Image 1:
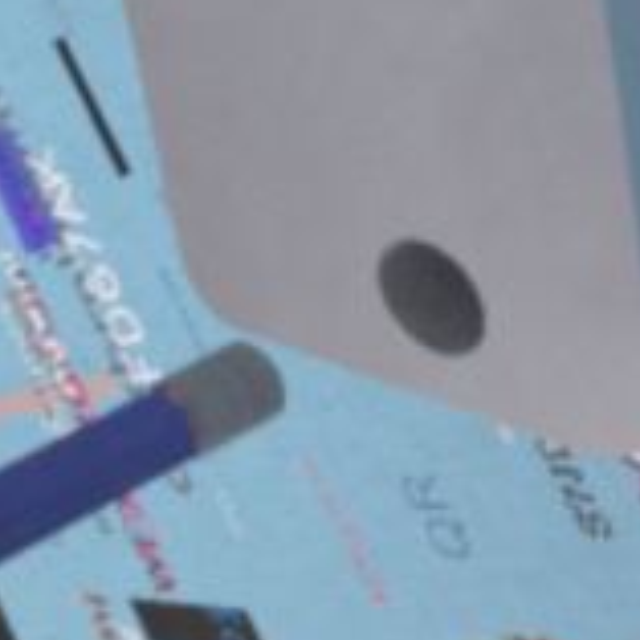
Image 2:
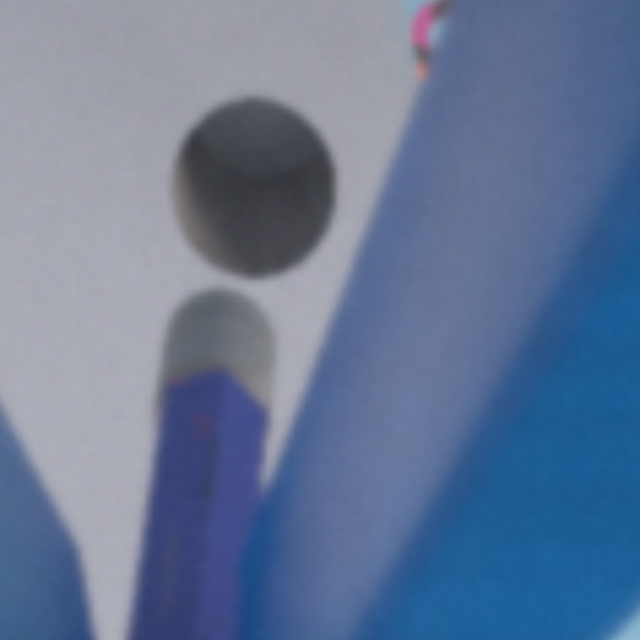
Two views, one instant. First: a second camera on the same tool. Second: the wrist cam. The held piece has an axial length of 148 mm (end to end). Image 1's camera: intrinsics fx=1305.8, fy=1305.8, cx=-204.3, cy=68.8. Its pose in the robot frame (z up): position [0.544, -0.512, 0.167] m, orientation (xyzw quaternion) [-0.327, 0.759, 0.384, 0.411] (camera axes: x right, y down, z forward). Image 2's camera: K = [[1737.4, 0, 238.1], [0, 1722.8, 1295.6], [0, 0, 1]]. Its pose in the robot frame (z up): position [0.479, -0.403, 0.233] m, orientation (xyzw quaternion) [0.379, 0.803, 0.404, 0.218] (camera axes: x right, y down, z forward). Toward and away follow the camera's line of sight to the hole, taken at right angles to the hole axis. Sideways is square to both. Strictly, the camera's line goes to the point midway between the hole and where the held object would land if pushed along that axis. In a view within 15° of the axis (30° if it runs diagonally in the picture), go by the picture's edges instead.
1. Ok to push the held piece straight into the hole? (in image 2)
Yes. It's lined up and straight, so push it straight in.
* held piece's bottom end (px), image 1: (259, 375)
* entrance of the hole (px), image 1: (429, 297)
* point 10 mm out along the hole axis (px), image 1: (377, 325)
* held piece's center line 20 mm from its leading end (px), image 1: (137, 440)
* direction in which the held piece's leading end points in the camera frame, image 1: [0.88, -0.31, 0.37]
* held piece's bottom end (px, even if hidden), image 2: (221, 342)
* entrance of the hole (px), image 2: (254, 192)
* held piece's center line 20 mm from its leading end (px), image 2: (207, 455)
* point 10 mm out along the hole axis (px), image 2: (250, 236)
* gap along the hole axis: 30.8 mm
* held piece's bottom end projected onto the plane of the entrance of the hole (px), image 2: (236, 195)
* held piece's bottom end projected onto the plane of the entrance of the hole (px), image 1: (428, 285)
